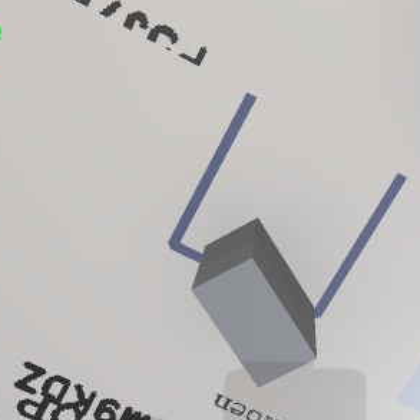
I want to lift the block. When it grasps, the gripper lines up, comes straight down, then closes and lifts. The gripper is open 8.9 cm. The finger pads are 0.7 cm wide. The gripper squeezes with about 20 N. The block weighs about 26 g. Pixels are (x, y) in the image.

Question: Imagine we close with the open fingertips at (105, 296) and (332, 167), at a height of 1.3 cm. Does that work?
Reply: No.
